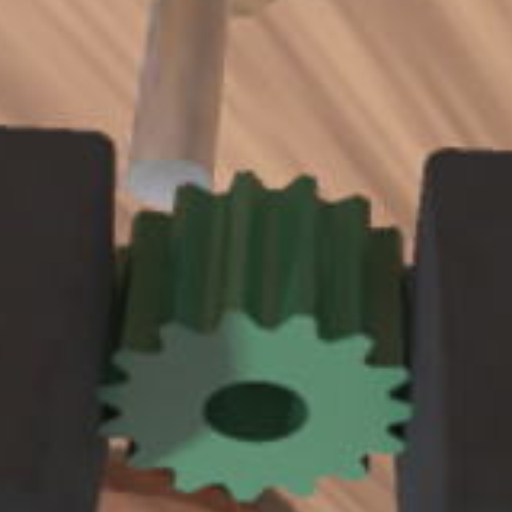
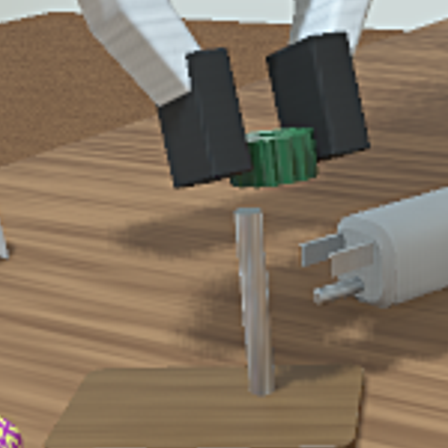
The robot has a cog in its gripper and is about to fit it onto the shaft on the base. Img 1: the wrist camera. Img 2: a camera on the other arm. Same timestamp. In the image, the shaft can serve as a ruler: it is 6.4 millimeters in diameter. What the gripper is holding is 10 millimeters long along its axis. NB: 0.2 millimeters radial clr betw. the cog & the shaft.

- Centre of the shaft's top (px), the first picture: x=169, y=183
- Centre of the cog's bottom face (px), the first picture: x=263, y=270
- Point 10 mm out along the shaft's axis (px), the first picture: x=152, y=315
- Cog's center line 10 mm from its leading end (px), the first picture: x=256, y=405
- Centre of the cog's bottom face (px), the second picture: x=274, y=179
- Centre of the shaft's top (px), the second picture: x=247, y=210
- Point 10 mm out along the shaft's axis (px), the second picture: x=244, y=168
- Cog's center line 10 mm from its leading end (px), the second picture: x=269, y=136
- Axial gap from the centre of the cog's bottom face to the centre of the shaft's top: 6.2 mm
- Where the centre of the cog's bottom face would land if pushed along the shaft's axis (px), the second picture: x=276, y=205
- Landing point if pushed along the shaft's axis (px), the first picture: x=268, y=191

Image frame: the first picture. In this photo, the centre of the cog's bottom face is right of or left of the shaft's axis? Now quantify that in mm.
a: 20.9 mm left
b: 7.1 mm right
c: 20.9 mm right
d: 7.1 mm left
b

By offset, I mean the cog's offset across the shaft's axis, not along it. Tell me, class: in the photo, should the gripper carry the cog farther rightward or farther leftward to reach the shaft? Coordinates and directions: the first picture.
It should carry it farther leftward.

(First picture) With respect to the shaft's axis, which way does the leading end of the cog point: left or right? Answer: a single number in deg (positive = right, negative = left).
0

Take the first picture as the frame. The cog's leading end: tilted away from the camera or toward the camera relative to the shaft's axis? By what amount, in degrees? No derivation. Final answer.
Away, 7 degrees

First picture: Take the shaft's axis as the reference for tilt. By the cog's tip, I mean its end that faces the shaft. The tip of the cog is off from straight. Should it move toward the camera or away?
toward
